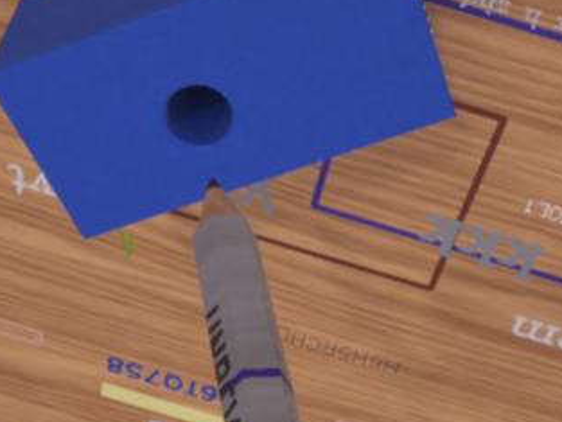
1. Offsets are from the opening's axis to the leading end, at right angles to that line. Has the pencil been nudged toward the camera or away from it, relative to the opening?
Toward it
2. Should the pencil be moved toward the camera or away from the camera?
away from the camera
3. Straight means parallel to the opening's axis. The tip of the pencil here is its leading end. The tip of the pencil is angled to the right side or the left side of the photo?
It is angled to the left side.
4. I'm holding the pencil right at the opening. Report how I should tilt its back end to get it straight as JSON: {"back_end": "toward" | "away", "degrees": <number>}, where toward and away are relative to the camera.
{"back_end": "toward", "degrees": 6}
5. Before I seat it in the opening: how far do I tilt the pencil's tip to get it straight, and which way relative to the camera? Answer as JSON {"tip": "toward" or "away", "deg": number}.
{"tip": "away", "deg": 6}
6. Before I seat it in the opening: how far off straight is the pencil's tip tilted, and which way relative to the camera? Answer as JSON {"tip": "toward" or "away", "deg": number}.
{"tip": "toward", "deg": 6}
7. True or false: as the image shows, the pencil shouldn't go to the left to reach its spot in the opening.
False
